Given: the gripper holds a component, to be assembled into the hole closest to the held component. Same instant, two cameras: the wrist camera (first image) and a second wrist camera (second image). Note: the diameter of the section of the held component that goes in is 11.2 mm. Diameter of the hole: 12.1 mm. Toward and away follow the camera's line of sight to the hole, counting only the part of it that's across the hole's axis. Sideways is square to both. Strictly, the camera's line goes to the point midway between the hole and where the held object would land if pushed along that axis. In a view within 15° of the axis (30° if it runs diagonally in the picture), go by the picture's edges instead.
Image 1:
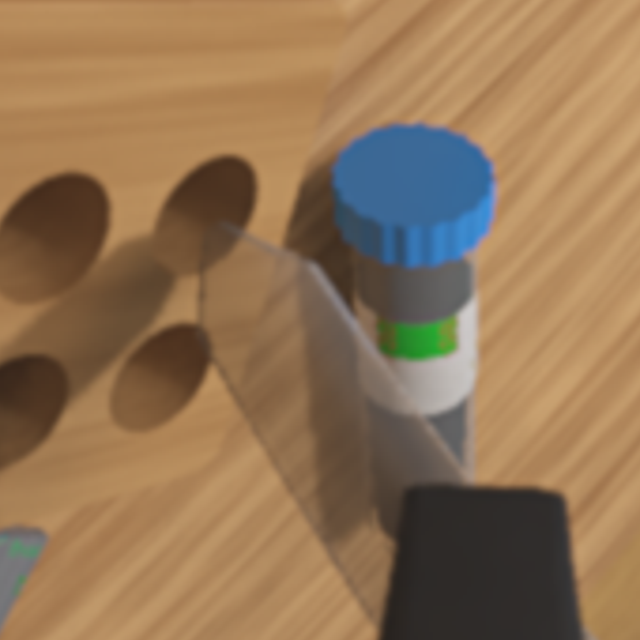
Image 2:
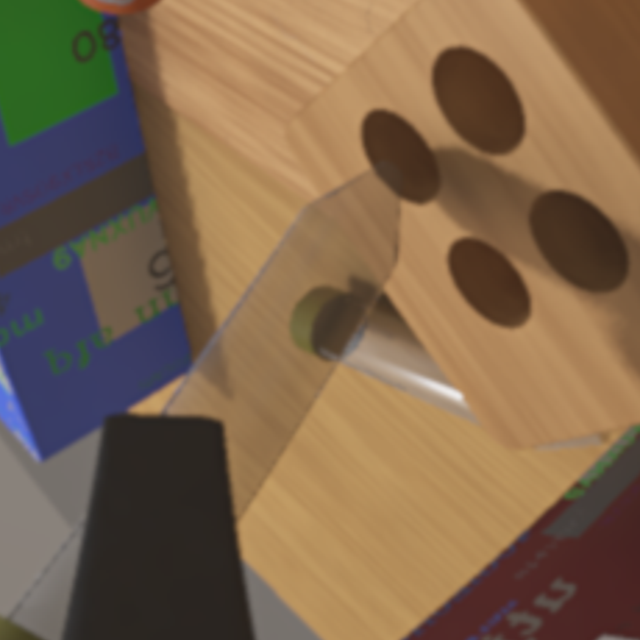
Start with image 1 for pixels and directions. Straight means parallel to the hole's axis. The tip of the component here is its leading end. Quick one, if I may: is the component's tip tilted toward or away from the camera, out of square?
Away
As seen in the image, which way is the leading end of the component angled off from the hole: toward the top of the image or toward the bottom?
top
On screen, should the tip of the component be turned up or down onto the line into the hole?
down
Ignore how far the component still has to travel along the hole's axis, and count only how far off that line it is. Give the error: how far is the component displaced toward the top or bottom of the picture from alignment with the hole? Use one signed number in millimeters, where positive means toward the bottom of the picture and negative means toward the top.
+1 mm
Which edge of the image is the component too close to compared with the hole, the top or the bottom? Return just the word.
bottom
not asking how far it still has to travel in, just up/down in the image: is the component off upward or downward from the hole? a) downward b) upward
a
